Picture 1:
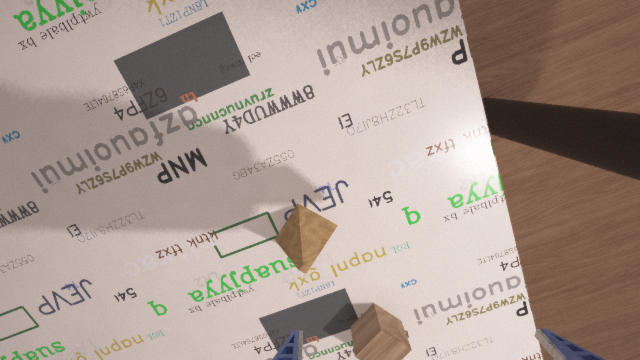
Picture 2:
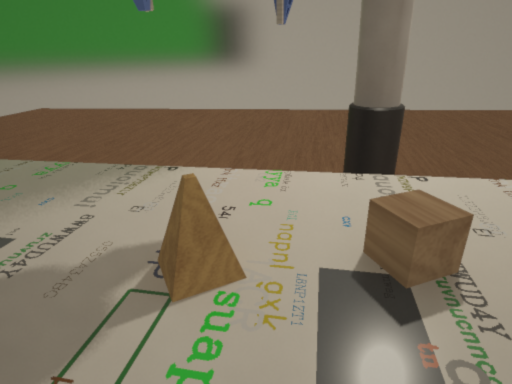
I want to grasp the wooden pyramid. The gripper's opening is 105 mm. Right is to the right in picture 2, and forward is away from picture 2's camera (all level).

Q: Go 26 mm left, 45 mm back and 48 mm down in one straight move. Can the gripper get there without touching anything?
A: Yes
